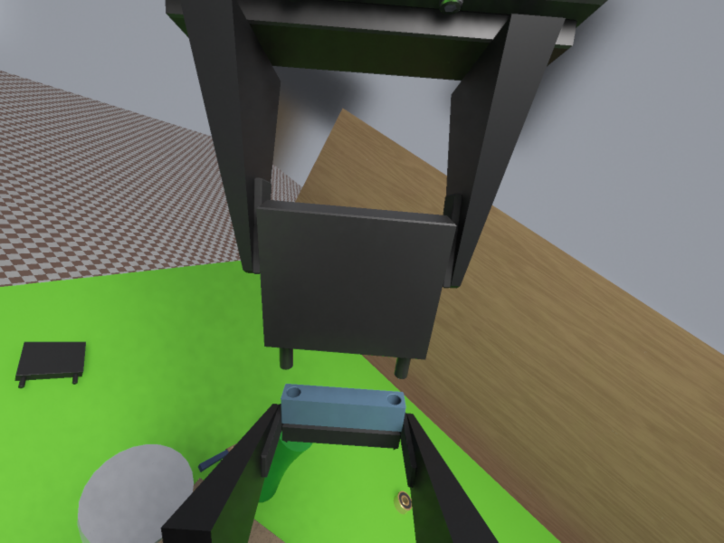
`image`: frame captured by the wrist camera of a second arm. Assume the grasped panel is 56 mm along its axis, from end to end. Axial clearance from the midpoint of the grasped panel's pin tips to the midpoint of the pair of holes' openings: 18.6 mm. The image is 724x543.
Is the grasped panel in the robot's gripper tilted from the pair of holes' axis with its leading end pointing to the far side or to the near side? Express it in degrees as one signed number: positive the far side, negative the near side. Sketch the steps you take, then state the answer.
Leading end at (343, 371)
50 mm back along its center line: (355, 231)
If it were straight, that would be at (353, 228)
The difference has a component of 2.4 px to the near side
At about 0.93 px/mm, that's 2.4 / 0.93 = 2.6 mm
Its tail end leans asin(2.6 / 50) = 3° that way, so its leading end points to the far side
=> 3

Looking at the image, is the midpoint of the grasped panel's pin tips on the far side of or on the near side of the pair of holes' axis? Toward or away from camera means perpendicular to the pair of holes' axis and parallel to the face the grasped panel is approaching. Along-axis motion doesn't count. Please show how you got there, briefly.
Leading end at (343, 371), pair of holes at (344, 395)
Gap along the axis ≈ 18.6 mm
Pushed straight in, it lands at (340, 411)
Its miss has a component of 16.2 px to the near side
Scale that way ≈ 2.04 px/mm
Offset = 16.2 / 2.04 = 7.9 mm
=> Near side

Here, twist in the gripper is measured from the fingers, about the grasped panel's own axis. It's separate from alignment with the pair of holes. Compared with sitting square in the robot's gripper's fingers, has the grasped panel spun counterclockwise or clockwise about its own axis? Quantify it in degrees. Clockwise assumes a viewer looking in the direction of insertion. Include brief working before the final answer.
Across its leading end, its midline runs from (280, 365) to (406, 376)
Square in the fingers, that would run from (280, 365) to (406, 376)
So it's rolled about 0°
=> 0°

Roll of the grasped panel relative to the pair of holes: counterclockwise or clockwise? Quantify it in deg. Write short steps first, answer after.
Across its leading end, its midline runs from (280, 365) to (406, 376)
Matched to the pair of holes, that would run from (280, 365) to (406, 376)
So it's rolled about 0°
=> 0°

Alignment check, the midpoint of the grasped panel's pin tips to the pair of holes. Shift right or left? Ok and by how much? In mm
Right, 0.8 mm

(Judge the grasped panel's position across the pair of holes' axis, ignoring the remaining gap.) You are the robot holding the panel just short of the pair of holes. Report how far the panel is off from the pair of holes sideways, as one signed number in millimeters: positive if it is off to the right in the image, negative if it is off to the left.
-0.8 mm

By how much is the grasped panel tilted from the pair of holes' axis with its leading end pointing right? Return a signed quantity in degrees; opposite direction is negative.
-1

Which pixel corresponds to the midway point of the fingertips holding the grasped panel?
(351, 278)

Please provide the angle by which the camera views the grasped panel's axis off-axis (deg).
47°

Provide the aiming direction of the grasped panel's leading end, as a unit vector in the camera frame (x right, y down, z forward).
[-0.08, 0.90, 0.43]

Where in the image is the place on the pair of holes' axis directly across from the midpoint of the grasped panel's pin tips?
(346, 356)
